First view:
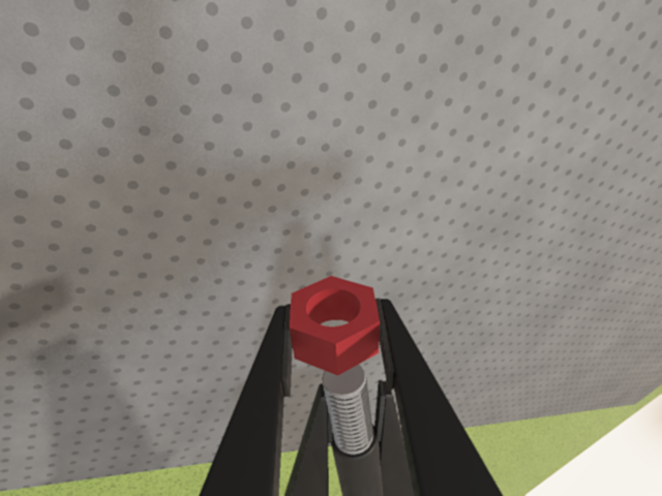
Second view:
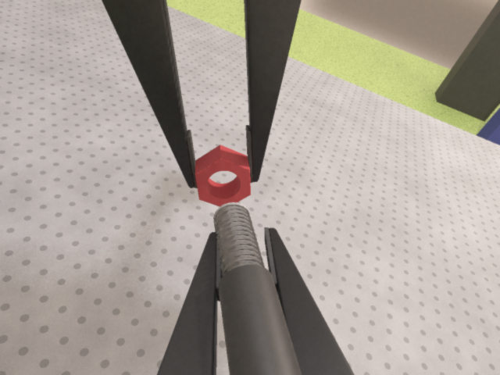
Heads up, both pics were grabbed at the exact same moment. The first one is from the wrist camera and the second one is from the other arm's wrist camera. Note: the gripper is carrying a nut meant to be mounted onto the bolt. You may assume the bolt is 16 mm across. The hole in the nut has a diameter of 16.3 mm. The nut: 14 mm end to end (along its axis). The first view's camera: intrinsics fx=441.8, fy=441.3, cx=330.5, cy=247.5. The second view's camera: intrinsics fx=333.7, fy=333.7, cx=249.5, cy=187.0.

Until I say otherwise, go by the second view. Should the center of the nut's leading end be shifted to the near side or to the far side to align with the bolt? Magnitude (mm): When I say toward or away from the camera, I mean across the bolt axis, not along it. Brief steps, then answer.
The second view: leading end at (223, 185), bolt at (231, 216)
The first view: leading end at (335, 338), bolt at (343, 376)
Let g be the gap along the axis, d the offset away from the second view's camera, and s the offset to the right in the second view
s ≈ -0.4 mm
In the second view it looks 15.2 mm out along the axis: 0.64 g - 0.77 d = 15.2
In the first view it looks 11.9 mm out along the axis: 0.63 g + 0.77 d - 0.12 s = 11.9
Solving: g = 21.3 mm, d = -2.0 mm
So: Far side, 2.0 mm
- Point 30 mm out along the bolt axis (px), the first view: (333, 314)
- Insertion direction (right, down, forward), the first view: [0.12, 0.81, 0.57]
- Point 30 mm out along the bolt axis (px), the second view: (223, 178)
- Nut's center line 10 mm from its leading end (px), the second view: (223, 174)
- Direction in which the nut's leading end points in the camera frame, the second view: [0.11, 0.57, -0.81]
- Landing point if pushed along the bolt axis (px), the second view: (229, 212)
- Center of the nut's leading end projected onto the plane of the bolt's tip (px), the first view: (342, 381)

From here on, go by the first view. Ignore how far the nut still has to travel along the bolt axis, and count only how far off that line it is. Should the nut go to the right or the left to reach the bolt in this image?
The right

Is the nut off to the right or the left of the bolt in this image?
The left
